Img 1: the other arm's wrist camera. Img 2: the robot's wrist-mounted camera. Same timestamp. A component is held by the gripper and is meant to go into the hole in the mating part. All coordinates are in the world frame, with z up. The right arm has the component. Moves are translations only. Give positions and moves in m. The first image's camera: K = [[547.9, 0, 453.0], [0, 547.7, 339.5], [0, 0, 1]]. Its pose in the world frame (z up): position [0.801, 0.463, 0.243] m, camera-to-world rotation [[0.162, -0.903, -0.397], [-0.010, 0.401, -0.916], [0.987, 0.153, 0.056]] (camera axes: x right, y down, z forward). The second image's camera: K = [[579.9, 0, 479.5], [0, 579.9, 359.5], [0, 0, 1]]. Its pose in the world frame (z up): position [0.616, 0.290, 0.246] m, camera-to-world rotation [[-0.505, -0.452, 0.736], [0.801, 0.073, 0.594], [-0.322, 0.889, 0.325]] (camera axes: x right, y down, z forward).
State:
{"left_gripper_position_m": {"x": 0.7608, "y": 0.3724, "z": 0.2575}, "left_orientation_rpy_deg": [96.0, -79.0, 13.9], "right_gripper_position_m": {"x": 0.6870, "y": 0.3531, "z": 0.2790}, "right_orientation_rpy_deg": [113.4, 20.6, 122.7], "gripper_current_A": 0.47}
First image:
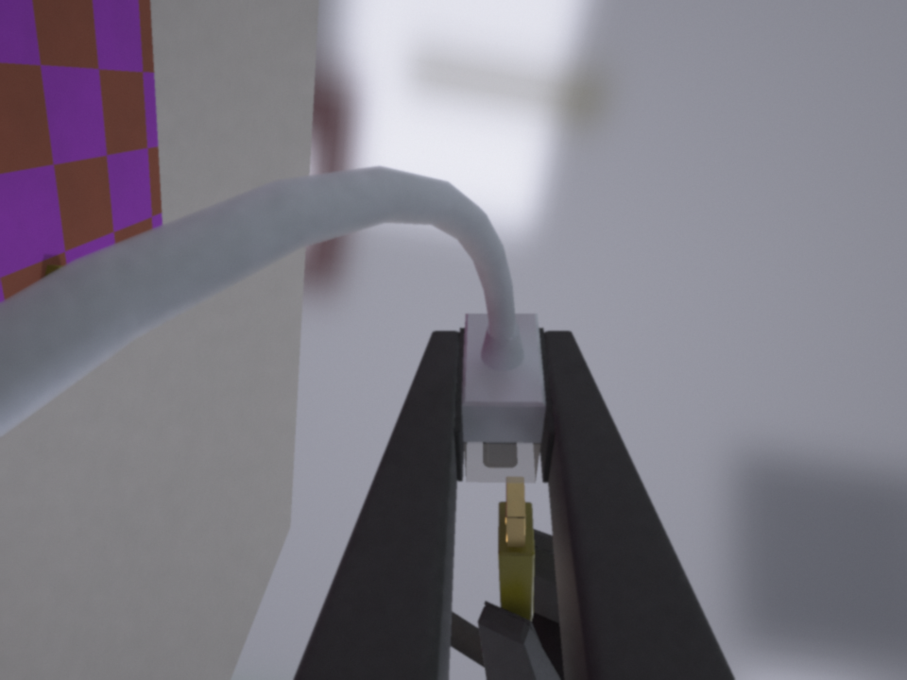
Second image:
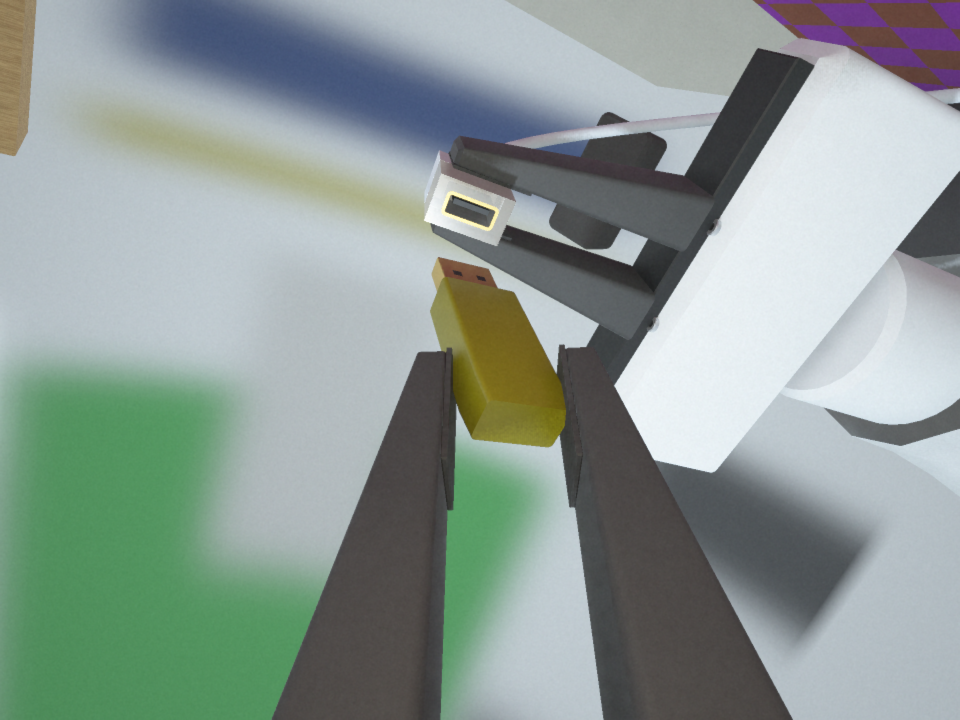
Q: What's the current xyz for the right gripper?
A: {"x": 0.6870, "y": 0.3531, "z": 0.2790}
